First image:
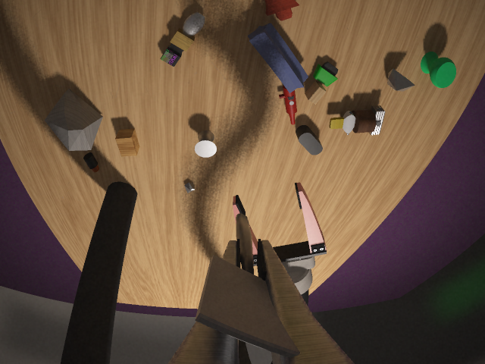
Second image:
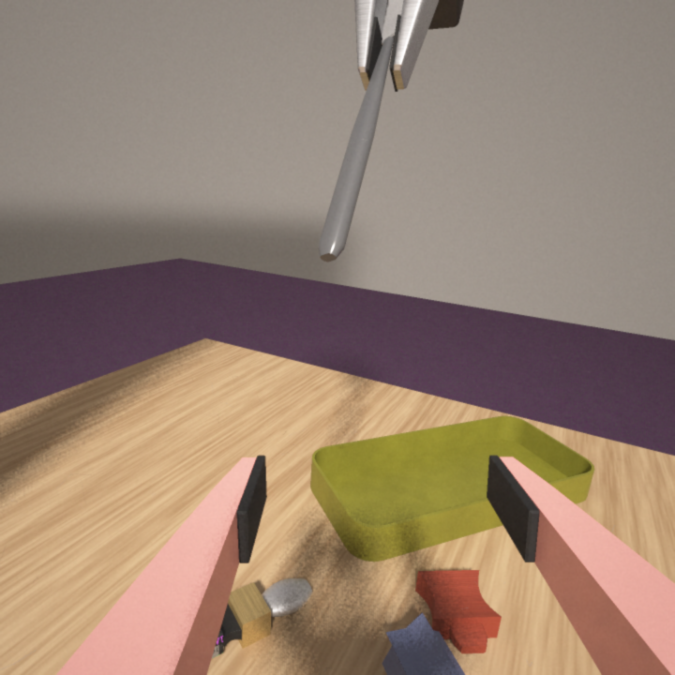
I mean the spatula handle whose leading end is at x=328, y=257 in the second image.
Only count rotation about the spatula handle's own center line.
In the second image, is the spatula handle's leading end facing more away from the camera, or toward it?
Toward

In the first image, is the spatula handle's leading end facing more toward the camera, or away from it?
Away

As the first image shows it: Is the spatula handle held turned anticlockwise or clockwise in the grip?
Clockwise
